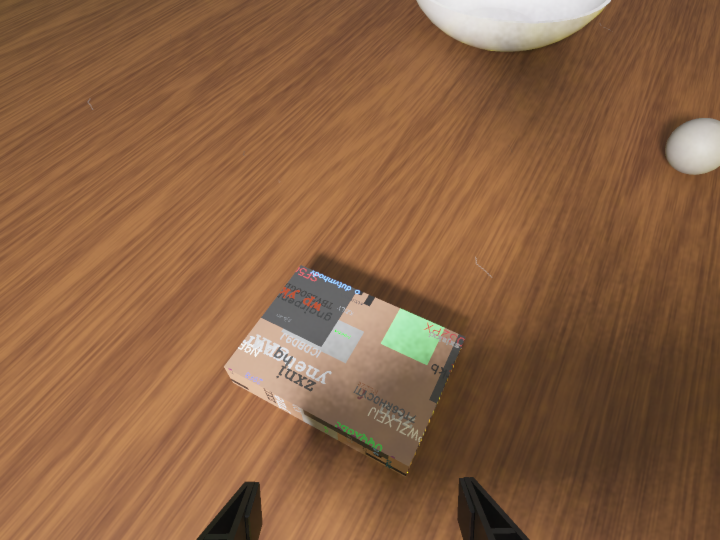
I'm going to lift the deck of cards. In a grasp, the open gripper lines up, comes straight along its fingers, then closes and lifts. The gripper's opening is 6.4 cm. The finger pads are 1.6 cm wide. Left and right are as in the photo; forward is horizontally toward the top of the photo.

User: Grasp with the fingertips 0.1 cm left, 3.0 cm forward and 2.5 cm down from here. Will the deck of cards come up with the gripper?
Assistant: No.
